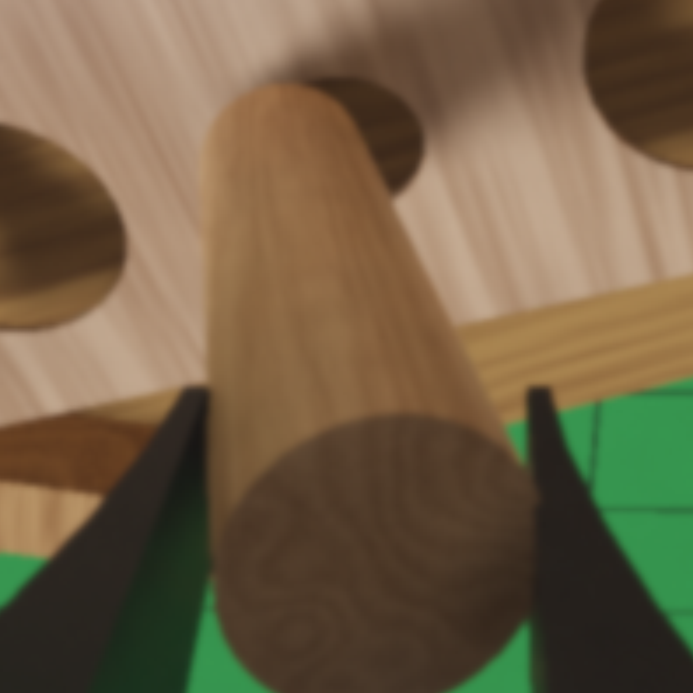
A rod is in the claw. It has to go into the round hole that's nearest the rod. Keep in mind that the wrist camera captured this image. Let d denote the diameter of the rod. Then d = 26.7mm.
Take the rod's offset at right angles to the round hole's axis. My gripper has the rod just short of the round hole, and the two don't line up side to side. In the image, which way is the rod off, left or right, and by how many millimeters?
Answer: Left, 9.5 mm

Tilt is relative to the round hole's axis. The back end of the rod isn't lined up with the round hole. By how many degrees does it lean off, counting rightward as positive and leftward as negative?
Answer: +9°

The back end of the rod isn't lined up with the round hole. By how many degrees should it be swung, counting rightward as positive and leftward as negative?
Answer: -9°

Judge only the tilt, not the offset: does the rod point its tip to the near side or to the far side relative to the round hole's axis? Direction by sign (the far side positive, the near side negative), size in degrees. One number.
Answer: +19

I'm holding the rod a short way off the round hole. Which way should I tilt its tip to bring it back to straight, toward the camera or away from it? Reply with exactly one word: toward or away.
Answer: toward
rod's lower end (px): (282, 162)
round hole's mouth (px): (344, 146)
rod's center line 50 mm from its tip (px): (311, 277)
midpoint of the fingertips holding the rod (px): (371, 442)
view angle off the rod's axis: 17 degrees
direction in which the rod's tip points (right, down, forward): [-0.23, -0.22, 0.95]
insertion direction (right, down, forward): [0.00, -0.49, 0.87]
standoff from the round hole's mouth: 7.3 mm
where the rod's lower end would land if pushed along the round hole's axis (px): (288, 138)
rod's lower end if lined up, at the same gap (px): (340, 170)
